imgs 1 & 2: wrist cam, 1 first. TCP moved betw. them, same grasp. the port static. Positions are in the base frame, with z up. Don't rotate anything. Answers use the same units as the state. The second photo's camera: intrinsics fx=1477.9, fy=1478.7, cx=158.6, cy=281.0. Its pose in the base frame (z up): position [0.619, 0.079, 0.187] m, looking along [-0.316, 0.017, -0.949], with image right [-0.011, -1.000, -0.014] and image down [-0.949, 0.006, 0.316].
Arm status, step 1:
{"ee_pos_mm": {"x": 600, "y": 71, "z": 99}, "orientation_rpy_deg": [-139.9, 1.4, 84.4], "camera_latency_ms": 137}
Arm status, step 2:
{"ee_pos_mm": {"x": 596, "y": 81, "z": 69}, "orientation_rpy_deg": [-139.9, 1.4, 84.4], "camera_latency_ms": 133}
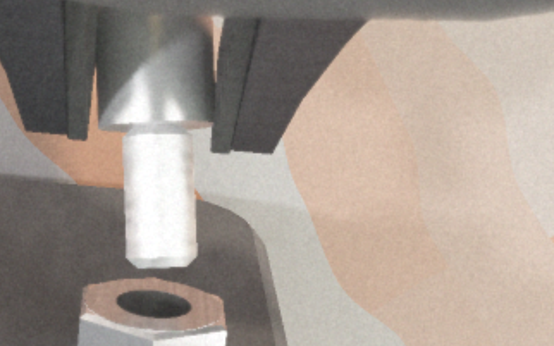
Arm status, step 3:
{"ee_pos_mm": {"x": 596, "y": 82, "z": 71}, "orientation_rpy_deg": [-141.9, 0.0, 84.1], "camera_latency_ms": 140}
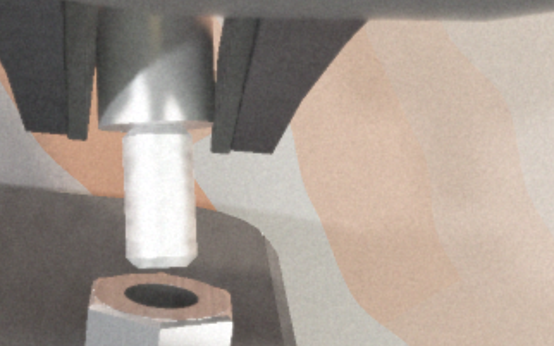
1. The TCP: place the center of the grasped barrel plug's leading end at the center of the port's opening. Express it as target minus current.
{"x": -3, "y": 0, "z": -2}
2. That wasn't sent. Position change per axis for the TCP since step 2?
{"x": 0, "y": 1, "z": 2}
